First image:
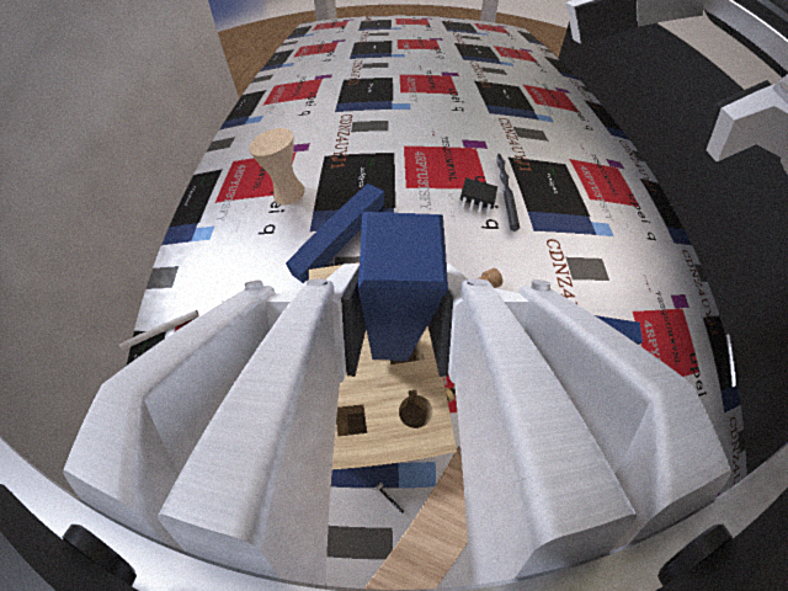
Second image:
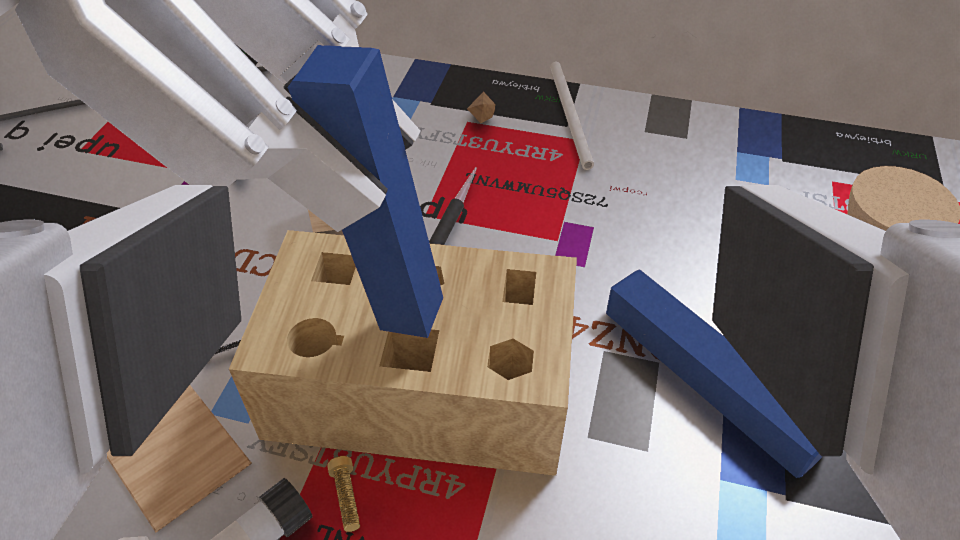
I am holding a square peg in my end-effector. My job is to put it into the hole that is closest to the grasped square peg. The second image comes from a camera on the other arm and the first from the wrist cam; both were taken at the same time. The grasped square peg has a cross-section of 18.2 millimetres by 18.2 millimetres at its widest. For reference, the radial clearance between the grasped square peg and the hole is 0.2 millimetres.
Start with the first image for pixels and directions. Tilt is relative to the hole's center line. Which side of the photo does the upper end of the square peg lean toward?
The right.
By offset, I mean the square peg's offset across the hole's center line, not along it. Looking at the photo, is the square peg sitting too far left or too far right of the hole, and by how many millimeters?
Too far left, 8.0 mm
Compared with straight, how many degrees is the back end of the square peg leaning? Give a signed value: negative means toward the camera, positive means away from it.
-6.8°
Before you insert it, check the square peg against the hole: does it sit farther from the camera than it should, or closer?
Closer
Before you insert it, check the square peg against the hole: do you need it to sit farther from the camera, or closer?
Farther
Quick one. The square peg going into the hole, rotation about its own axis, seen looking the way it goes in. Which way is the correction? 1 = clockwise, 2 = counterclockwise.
2
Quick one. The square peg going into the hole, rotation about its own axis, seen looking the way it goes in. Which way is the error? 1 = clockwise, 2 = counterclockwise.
1
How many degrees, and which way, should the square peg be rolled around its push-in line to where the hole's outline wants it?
8.5° counterclockwise.
